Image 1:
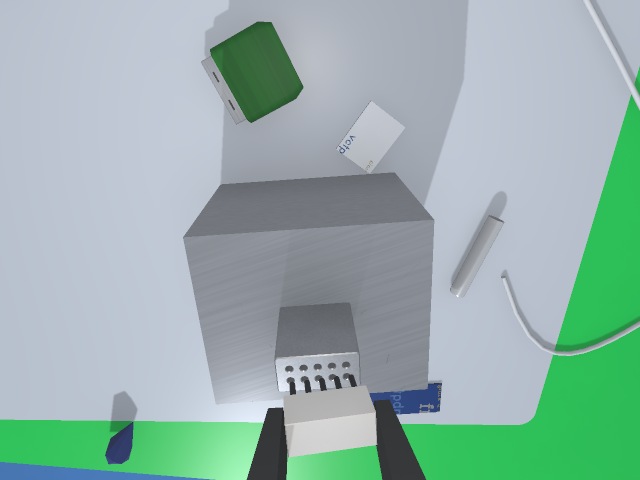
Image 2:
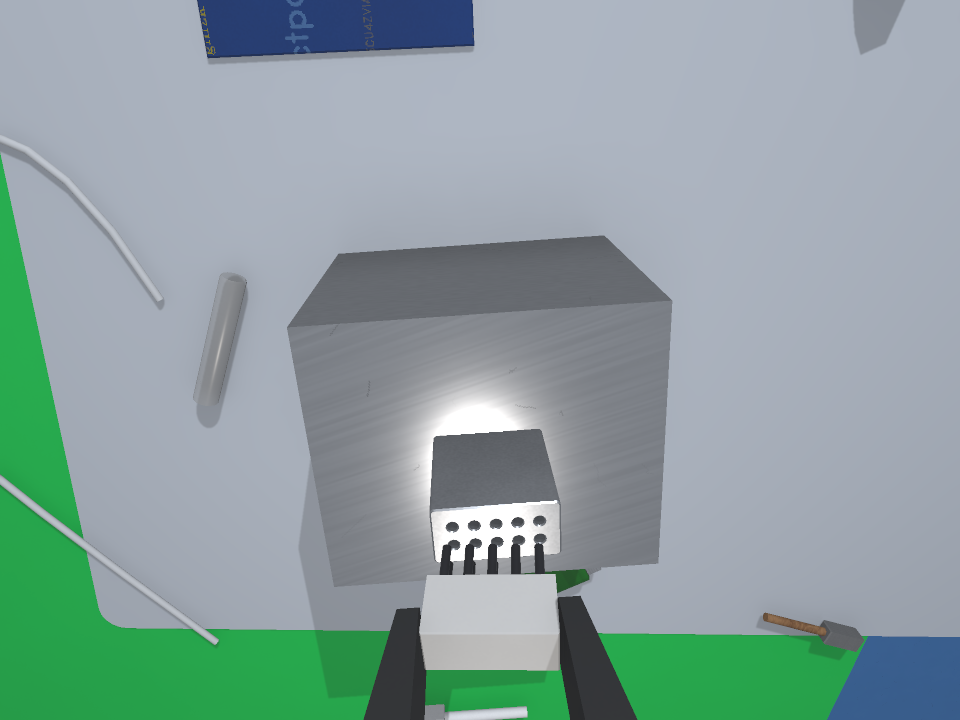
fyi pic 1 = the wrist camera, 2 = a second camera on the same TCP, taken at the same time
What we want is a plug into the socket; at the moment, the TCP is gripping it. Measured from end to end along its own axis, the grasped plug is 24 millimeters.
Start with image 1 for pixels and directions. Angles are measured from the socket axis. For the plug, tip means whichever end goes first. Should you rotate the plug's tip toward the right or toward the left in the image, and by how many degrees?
Toward the right, 5°
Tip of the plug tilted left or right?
Left
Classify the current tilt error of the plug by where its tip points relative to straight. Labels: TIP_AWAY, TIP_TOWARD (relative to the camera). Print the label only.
TIP_AWAY
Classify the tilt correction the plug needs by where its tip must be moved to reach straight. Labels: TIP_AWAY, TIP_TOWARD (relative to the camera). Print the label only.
TIP_TOWARD
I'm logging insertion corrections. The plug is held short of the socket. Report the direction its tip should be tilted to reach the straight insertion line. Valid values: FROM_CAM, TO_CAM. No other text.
TO_CAM
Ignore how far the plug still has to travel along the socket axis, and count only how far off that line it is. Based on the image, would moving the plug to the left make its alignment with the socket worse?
No
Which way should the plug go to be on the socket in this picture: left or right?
left
